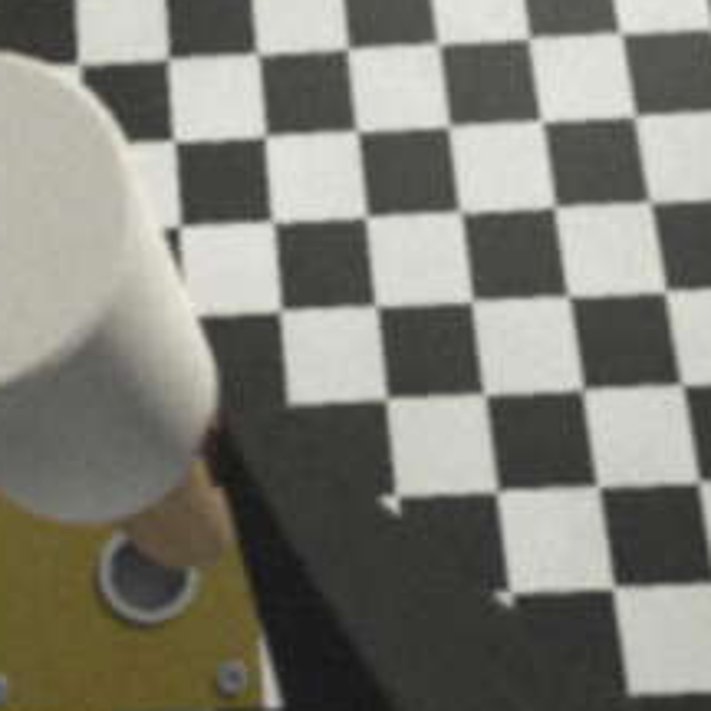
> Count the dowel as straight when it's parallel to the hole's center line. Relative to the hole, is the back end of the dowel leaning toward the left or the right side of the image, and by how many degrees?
Toward the left side, 11.1 degrees
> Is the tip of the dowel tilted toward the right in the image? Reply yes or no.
yes
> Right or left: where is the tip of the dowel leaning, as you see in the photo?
right
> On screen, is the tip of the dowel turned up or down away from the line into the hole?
down
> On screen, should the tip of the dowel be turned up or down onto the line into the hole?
up
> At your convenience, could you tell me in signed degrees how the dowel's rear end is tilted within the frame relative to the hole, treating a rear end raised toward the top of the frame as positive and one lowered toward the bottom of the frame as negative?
+3.2°
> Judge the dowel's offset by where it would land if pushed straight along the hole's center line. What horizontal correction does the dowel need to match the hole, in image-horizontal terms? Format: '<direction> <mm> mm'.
left 2.8 mm
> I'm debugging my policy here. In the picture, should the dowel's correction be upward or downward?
Downward
